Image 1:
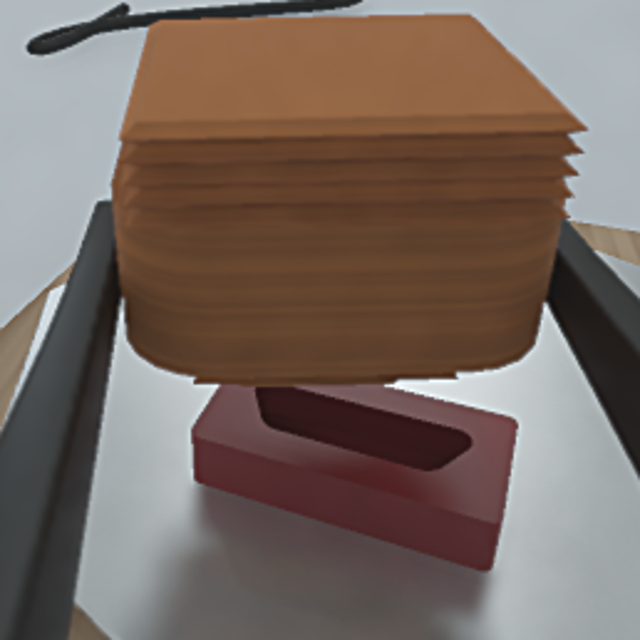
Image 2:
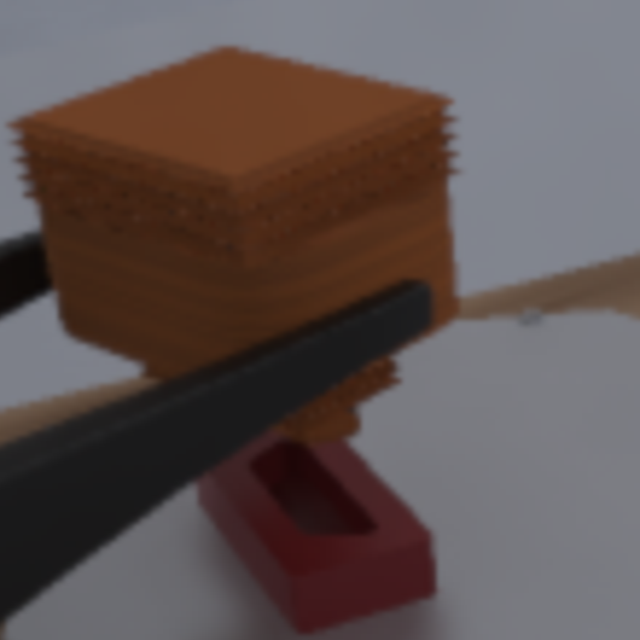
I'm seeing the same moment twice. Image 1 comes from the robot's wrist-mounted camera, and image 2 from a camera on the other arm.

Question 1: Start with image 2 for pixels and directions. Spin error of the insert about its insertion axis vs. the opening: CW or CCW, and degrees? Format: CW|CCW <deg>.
CCW 23

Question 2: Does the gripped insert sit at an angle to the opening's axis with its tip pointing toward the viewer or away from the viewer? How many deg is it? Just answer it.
0 deg

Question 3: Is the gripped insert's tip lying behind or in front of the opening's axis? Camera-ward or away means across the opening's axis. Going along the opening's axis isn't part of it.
behind

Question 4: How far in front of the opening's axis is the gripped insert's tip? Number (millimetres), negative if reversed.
-5.1
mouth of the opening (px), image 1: x=354, y=426
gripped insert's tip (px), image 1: x=316, y=371
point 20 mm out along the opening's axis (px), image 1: x=363, y=315
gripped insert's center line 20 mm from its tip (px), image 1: x=321, y=252
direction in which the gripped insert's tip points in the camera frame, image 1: [0.02, 0.87, 0.49]
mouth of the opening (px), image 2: x=306, y=489
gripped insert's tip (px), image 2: x=274, y=417
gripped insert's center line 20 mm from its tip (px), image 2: x=256, y=289
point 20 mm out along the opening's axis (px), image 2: x=289, y=365
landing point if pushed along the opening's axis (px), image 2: x=282, y=475
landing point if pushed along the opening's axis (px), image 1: x=314, y=422
